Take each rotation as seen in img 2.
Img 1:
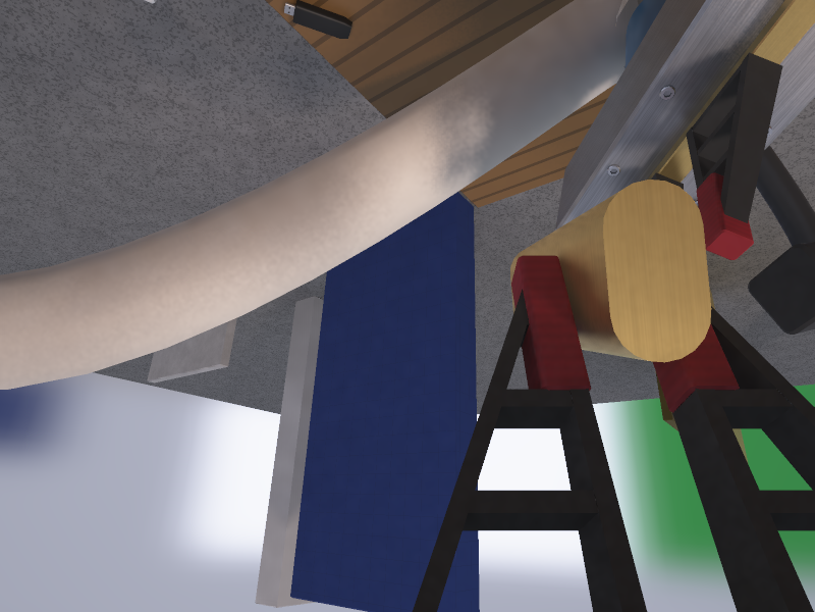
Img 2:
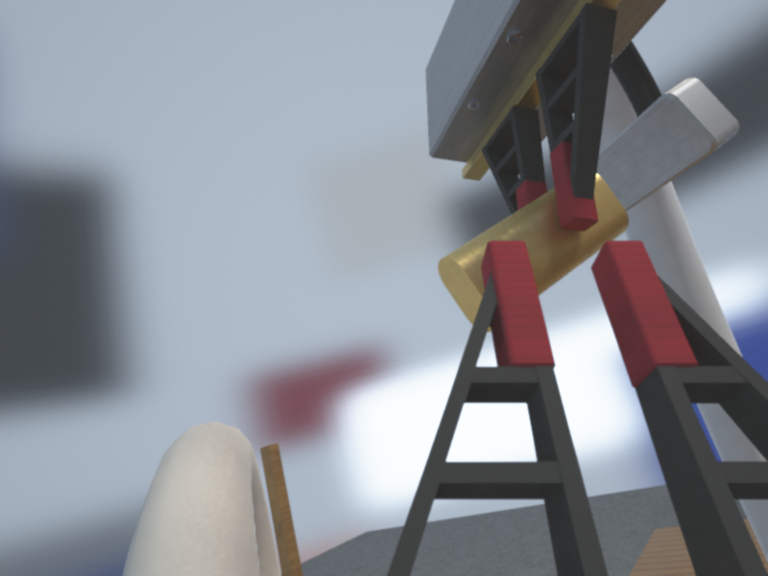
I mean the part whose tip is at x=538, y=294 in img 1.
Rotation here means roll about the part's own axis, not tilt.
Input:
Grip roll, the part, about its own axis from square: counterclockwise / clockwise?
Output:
clockwise
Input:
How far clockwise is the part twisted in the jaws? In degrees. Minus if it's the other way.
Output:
4
